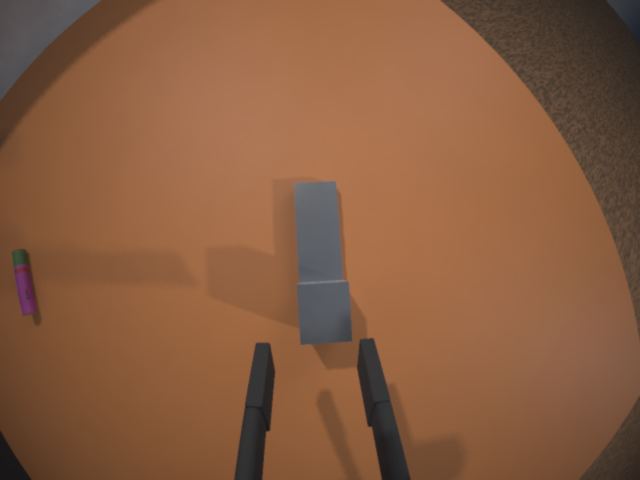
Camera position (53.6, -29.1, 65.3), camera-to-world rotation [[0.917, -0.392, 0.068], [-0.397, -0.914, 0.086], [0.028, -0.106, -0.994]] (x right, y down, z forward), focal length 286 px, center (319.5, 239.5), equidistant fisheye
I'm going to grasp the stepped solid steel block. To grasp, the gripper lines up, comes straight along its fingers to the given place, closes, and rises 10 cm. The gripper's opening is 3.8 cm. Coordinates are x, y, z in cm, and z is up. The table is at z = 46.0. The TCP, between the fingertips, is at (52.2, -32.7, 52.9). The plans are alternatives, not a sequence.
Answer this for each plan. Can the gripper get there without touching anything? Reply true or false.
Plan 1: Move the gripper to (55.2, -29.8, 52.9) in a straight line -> true
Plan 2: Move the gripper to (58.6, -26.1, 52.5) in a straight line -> true
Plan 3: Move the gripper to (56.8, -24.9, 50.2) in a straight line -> true
